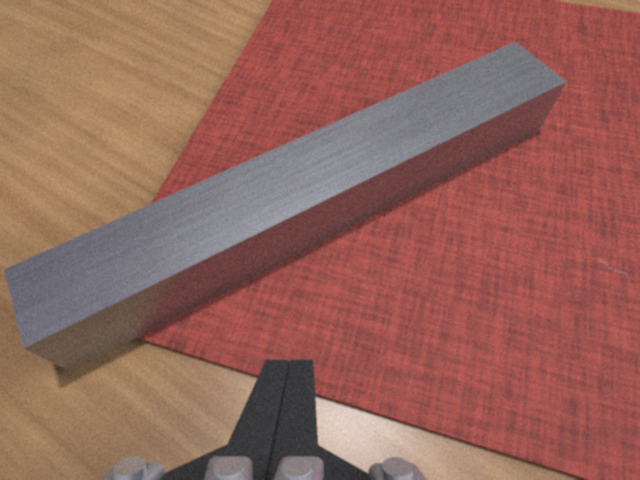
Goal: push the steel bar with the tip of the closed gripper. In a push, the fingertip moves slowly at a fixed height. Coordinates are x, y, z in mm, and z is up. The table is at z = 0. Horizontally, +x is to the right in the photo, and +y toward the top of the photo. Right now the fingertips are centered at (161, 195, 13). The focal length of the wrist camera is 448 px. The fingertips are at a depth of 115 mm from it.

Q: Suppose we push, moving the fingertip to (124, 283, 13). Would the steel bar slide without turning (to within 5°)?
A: No.
